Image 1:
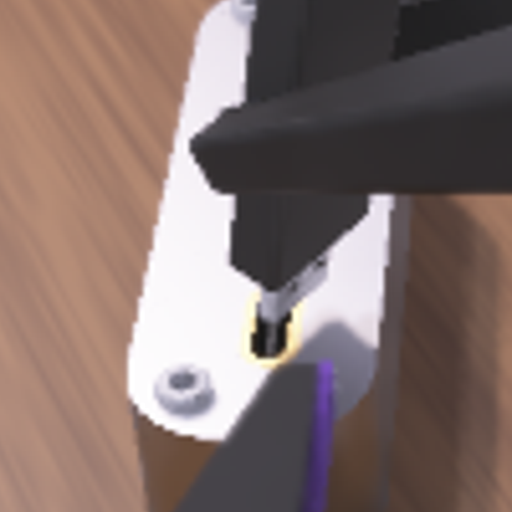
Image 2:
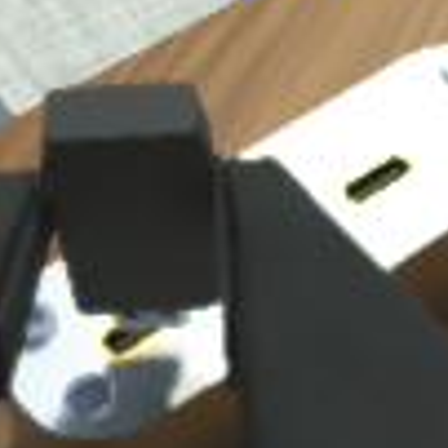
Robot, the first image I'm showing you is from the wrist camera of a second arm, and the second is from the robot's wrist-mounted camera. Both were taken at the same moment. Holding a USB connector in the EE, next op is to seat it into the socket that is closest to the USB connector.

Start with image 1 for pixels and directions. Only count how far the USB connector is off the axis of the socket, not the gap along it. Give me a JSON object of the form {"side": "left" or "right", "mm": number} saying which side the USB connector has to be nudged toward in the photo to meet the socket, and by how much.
{"side": "left", "mm": 2.1}
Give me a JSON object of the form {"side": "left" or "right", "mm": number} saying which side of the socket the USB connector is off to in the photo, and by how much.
{"side": "right", "mm": 2.1}
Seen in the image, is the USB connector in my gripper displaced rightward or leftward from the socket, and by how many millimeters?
Rightward, 2.1 mm
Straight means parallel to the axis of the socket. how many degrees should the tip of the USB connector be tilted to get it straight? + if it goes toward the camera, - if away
+7°
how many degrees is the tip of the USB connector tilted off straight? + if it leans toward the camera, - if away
-7°
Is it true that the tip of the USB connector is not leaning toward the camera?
Yes
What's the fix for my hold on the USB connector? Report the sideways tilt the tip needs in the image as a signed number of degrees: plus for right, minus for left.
8°
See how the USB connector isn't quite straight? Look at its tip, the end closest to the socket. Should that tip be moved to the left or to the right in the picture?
Right
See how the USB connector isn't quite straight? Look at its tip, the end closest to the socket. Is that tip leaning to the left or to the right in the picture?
Left
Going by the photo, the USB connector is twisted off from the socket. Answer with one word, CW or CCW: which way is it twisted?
CW
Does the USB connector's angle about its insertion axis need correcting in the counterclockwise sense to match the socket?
Yes.
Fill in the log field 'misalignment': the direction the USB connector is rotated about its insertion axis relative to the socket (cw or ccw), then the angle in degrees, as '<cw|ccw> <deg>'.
cw 34
